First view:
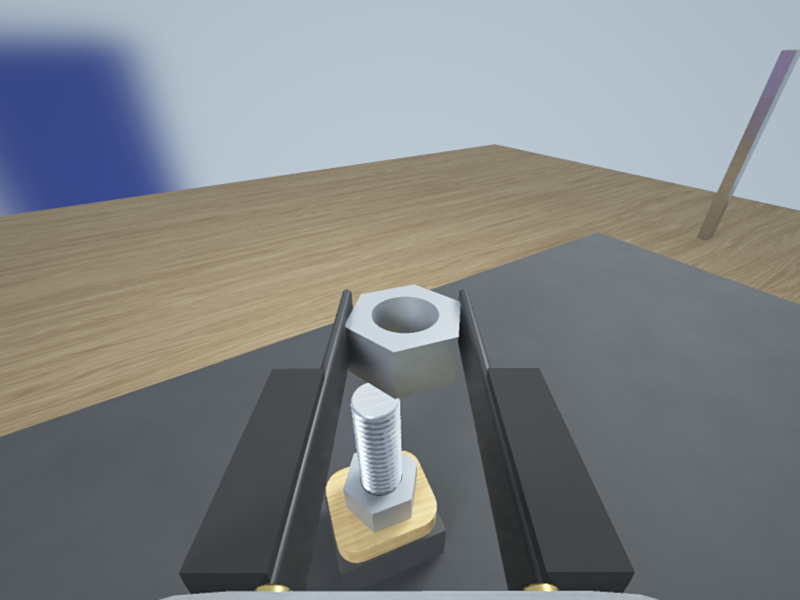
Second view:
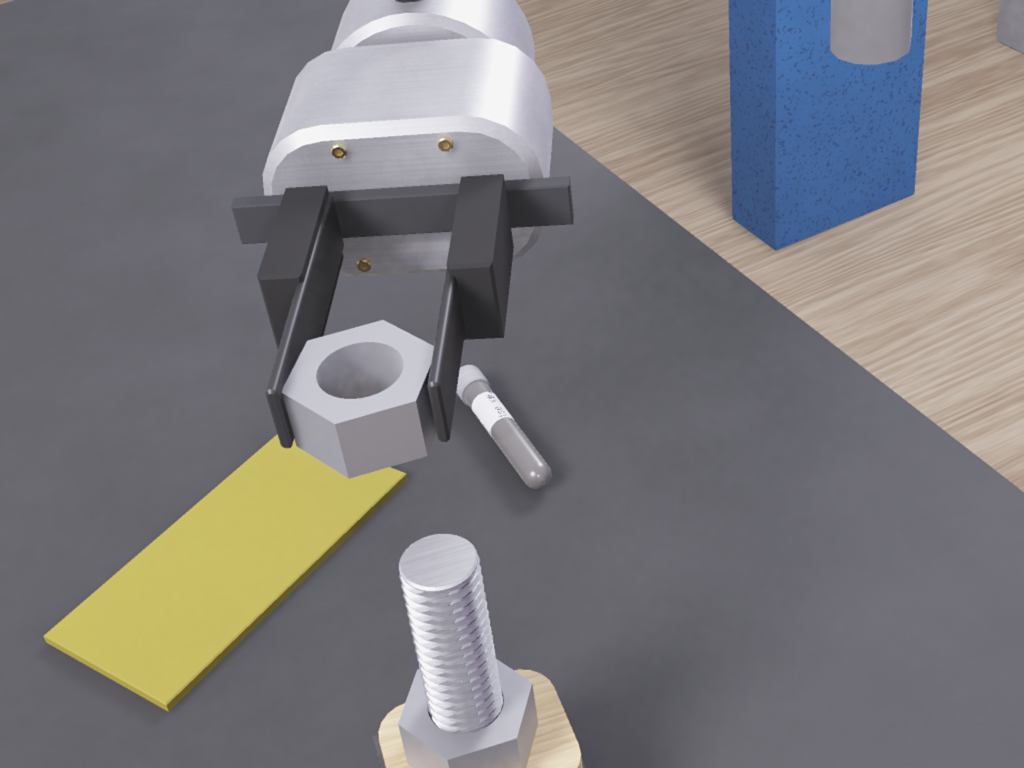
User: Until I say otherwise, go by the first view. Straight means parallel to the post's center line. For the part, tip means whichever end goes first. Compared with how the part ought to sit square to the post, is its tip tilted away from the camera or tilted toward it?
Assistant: Toward it
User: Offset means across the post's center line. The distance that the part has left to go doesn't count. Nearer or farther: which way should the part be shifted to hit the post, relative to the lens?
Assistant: Farther
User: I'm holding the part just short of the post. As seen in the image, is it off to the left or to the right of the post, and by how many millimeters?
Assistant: To the right, 13.8 mm
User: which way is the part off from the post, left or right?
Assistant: right
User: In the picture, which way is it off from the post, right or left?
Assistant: right
